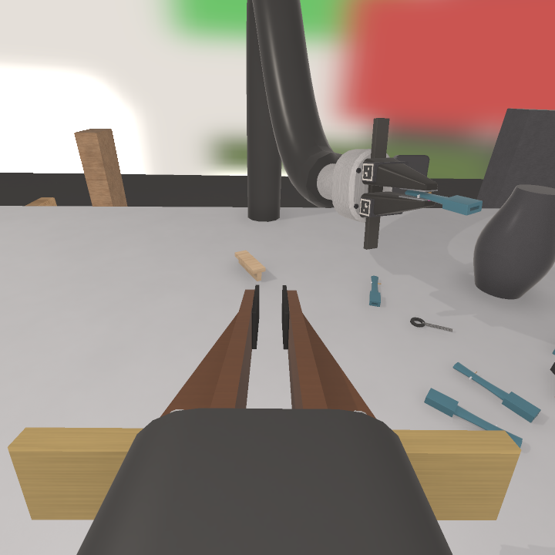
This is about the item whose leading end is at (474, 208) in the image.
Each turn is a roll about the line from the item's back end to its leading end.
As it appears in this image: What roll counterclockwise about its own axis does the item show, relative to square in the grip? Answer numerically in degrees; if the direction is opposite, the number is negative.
10
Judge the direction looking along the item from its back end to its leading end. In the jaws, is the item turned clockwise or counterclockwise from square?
clockwise
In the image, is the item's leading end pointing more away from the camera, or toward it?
toward
